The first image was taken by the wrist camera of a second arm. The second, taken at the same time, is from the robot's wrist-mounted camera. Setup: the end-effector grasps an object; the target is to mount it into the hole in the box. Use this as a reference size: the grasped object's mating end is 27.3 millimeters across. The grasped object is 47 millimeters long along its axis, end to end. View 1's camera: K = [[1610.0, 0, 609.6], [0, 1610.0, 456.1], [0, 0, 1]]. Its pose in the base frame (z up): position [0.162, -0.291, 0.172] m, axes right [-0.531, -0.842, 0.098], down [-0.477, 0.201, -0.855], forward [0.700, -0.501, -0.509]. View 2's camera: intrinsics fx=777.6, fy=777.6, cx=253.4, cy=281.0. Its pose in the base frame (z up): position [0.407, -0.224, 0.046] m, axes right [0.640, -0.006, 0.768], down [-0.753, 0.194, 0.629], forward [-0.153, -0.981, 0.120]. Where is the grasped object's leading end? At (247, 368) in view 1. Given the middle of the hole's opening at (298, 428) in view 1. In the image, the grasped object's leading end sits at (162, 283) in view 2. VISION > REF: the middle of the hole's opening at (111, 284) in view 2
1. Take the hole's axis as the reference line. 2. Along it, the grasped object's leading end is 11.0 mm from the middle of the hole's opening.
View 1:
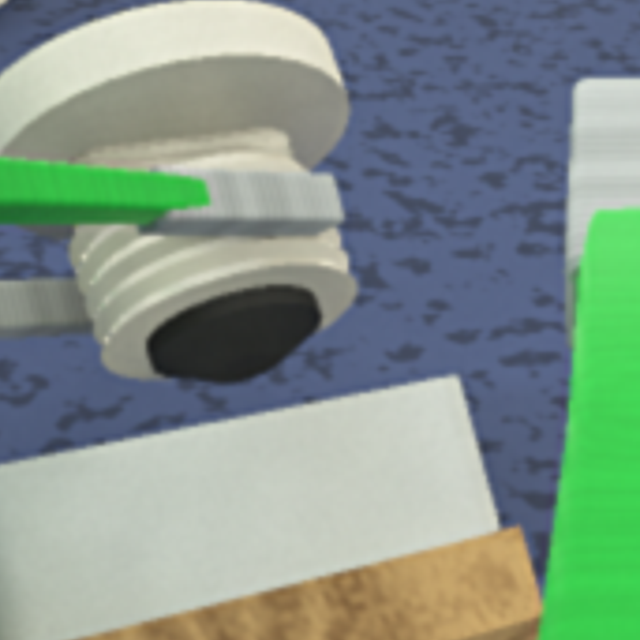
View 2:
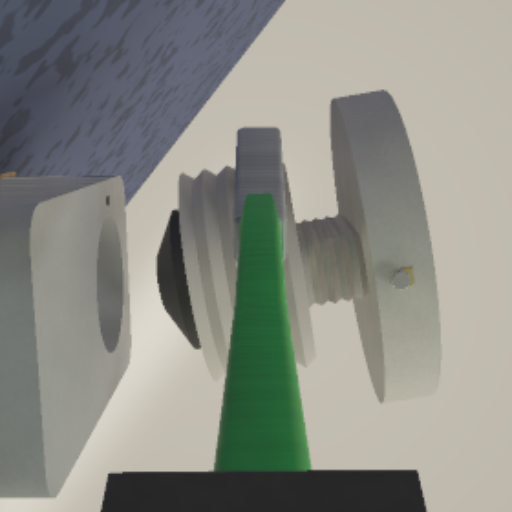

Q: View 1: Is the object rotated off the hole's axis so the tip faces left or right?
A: right
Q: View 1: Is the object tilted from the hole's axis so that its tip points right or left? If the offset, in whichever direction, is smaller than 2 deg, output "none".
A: right
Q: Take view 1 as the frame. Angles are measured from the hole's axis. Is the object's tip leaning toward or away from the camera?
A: It's leaning toward the camera.
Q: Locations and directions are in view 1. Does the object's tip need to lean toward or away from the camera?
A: It needs to lean away from the camera.
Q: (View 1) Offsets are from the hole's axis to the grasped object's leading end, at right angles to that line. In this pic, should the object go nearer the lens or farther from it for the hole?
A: Farther
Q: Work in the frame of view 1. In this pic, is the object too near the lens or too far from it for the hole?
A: Too near
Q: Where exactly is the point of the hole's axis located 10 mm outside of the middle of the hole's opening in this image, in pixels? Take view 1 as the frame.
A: (281, 367)
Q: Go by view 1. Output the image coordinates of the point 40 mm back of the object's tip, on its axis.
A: (170, 141)
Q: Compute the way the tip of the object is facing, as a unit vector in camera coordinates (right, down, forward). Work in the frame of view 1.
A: [0.35, 0.92, -0.19]
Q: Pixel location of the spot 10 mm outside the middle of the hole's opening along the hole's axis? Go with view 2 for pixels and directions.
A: (161, 283)
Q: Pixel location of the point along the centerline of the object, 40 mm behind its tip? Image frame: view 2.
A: (367, 249)
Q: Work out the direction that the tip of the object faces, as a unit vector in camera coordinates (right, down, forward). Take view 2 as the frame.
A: [-0.99, 0.16, 0.05]
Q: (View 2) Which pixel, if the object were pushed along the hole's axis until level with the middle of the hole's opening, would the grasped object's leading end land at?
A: (106, 284)
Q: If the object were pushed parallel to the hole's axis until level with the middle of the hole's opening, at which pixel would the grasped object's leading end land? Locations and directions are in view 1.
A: (265, 436)
